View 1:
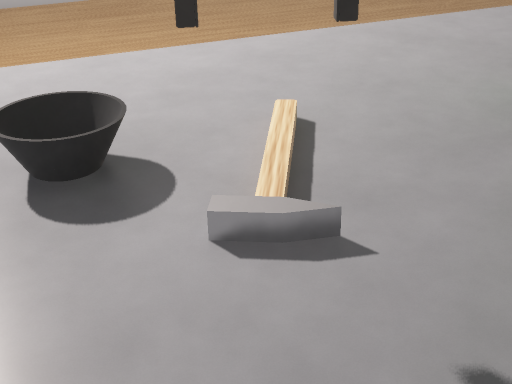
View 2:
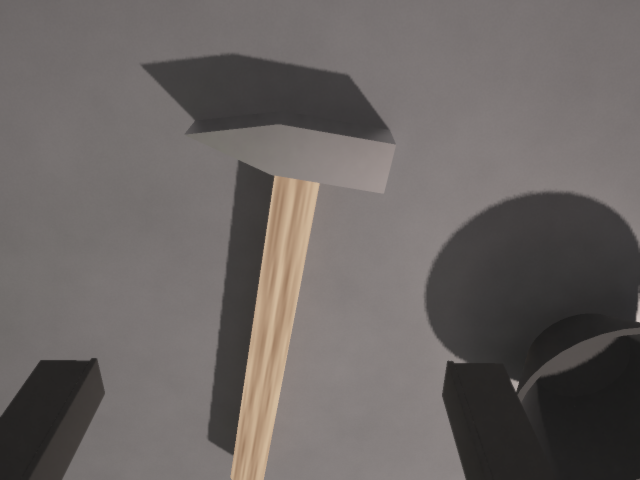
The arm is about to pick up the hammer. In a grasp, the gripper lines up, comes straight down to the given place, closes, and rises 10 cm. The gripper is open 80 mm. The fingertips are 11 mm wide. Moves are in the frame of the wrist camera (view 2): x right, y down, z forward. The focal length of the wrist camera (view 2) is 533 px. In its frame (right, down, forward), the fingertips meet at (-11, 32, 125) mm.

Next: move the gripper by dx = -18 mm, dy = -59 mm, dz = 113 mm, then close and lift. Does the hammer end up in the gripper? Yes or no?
No

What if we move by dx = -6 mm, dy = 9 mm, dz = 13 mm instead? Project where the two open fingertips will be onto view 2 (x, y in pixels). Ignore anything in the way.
(99, 398) and (409, 400)

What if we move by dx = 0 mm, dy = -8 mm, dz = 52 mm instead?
(166, 312) and (407, 314)

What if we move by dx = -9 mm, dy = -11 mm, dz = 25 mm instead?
(108, 311) and (392, 313)

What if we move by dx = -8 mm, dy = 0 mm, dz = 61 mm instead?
(151, 330) and (381, 332)

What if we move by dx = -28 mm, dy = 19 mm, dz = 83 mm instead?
(118, 369) and (323, 370)

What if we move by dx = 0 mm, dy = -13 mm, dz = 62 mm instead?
(174, 293) and (402, 295)

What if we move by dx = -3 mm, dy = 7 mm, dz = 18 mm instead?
(118, 383) and (417, 385)
